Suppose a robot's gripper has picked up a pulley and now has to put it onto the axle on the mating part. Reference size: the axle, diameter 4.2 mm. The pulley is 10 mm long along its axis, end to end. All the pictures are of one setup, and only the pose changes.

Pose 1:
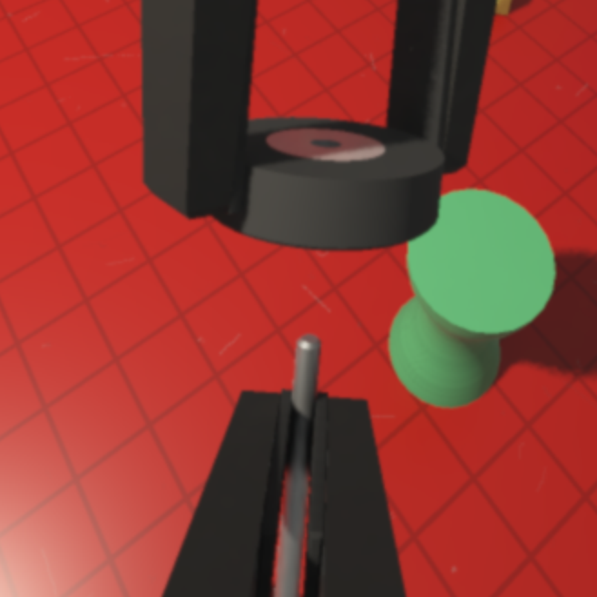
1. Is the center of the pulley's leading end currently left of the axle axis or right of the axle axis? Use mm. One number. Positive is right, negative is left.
0
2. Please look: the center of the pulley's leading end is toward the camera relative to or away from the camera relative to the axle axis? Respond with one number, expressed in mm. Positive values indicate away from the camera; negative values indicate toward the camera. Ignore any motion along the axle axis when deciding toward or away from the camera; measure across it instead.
-3
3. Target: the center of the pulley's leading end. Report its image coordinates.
x=320, y=205

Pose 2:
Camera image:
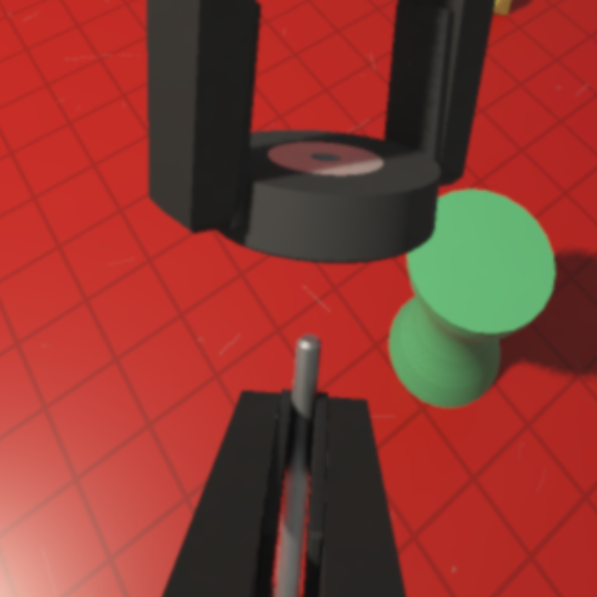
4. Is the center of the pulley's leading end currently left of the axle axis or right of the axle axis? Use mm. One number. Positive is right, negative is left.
0
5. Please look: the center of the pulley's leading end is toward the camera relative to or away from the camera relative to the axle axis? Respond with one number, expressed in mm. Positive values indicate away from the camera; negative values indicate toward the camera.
0
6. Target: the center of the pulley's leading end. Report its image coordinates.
x=320, y=217

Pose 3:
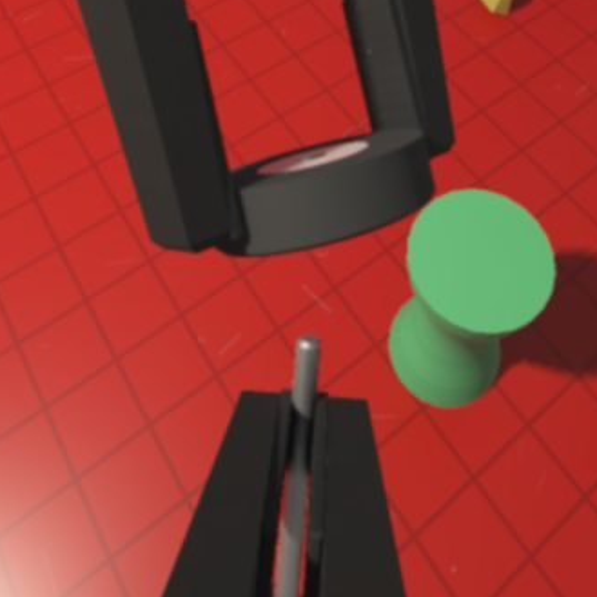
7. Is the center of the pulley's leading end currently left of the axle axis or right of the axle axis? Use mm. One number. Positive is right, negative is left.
1
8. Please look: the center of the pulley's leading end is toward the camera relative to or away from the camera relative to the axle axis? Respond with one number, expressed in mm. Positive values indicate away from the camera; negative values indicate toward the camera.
1
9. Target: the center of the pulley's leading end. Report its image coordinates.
x=326, y=217

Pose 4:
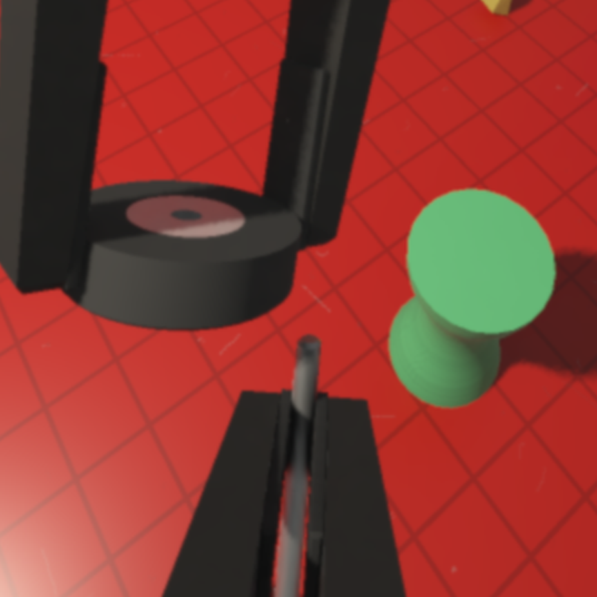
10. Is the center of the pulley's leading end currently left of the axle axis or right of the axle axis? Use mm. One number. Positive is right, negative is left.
-22
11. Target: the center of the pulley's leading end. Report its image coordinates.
x=178, y=276

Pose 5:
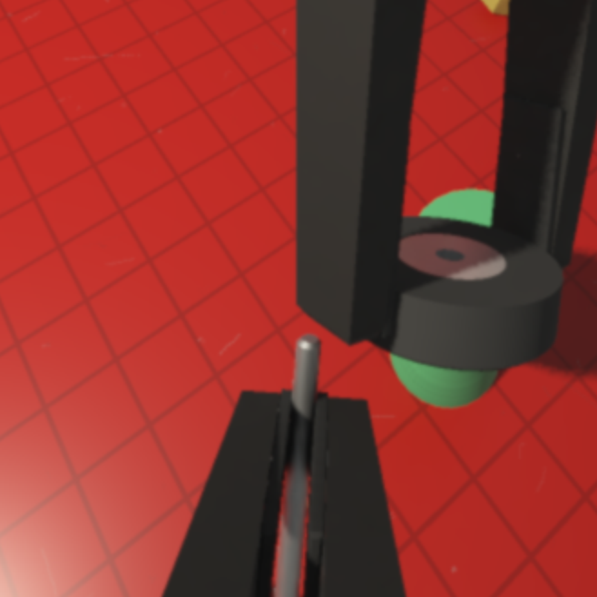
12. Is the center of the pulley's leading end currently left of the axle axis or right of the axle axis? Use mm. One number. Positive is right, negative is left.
22
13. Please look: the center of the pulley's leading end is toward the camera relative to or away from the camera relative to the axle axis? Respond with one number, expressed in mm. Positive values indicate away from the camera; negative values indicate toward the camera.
6
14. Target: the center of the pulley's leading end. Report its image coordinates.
x=444, y=312

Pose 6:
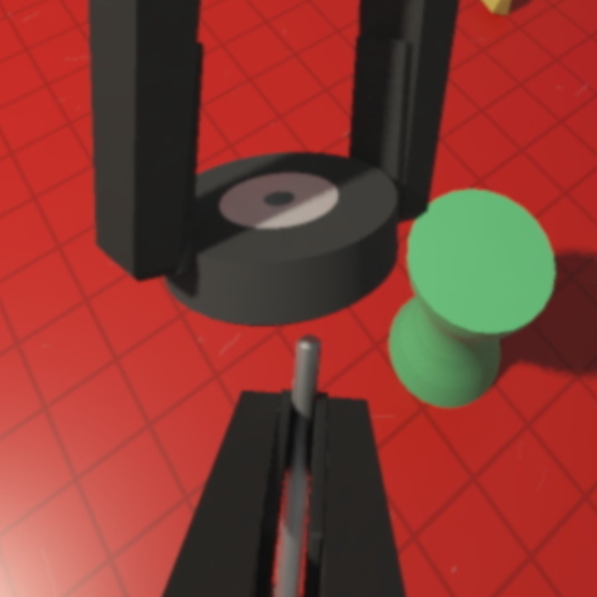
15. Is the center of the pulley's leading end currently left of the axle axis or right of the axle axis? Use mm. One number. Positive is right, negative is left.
-6
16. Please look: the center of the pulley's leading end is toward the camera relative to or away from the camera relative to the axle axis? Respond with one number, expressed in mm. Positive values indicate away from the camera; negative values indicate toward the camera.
-2
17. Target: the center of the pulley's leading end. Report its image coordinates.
x=283, y=256

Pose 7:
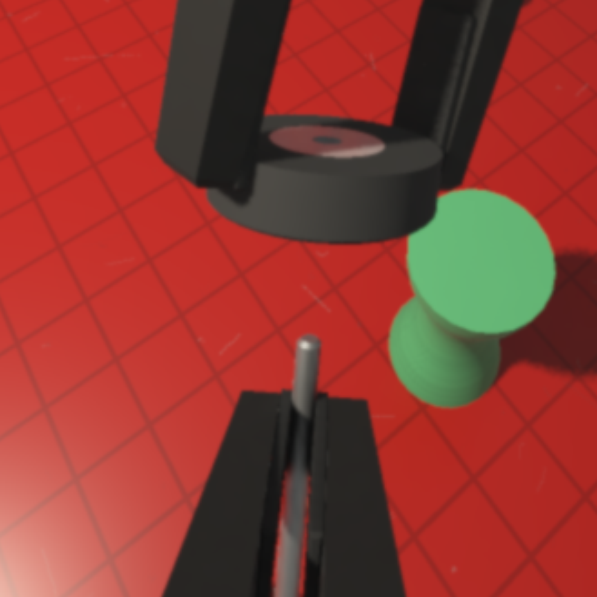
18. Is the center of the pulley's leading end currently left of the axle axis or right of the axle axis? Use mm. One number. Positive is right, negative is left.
0
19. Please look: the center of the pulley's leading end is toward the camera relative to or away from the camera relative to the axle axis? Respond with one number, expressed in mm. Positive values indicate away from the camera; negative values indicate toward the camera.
0
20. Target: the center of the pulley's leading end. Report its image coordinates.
x=321, y=200

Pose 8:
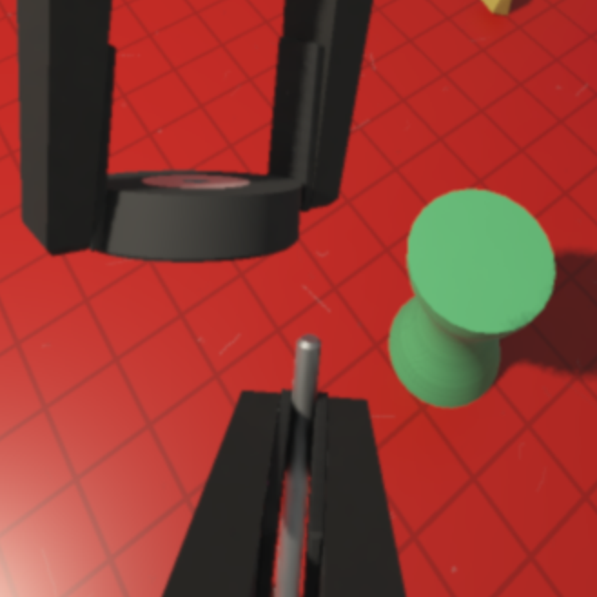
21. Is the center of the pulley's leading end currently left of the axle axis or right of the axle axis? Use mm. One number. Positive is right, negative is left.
-21
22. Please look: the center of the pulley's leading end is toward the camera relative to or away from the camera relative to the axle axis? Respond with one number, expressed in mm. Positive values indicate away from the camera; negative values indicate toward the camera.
11
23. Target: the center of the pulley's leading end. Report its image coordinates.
x=192, y=239
